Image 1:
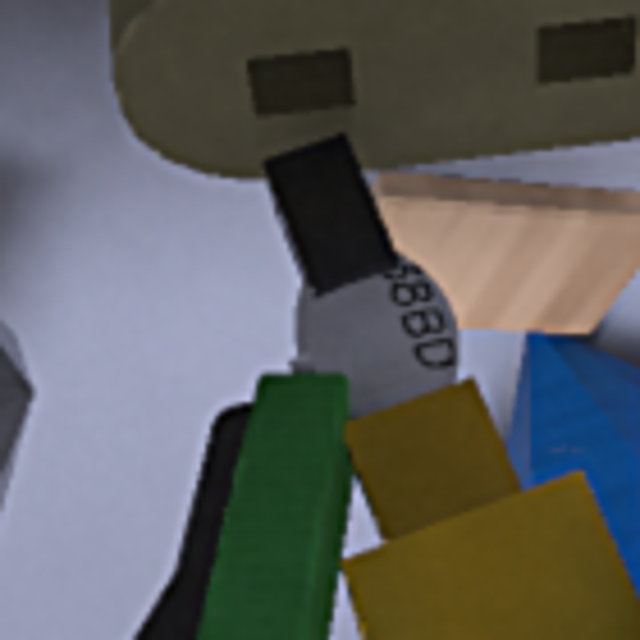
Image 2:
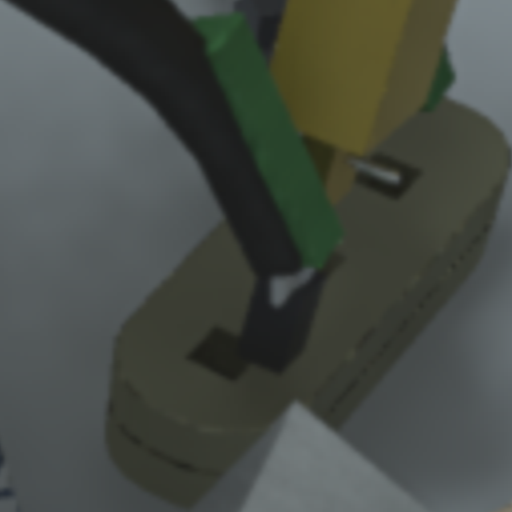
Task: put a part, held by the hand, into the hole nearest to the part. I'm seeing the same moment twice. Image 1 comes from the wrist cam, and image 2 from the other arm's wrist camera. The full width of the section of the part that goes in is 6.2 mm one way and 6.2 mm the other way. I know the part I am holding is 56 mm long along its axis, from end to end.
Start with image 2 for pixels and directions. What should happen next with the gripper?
Tilt the part's rear end 5° left and 12° toward the camera, pivoting on its leading end. Twist it 2° clockwise, as seen from its rear end. Move the part 5 mm left and 3 mm away from the camera. Then guide it straight in.
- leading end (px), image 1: (307, 168)
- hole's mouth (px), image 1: (301, 82)
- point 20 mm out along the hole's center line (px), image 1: (331, 334)
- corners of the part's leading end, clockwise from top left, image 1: (260, 159), (345, 130), (353, 177), (271, 205)
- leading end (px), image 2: (268, 355)
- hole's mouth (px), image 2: (225, 353)
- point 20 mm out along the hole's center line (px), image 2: (247, 227)
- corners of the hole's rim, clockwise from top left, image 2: (215, 325), (265, 348), (234, 382), (185, 358)
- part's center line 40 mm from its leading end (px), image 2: (363, 37)
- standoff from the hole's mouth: 3 mm
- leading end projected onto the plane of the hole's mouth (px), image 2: (264, 375)
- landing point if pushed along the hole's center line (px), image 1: (303, 129)

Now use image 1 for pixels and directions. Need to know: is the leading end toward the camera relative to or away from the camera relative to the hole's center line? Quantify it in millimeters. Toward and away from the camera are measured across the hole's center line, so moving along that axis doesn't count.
away, 6 mm

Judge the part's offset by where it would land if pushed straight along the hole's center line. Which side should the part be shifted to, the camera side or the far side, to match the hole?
The camera side, 6 mm.
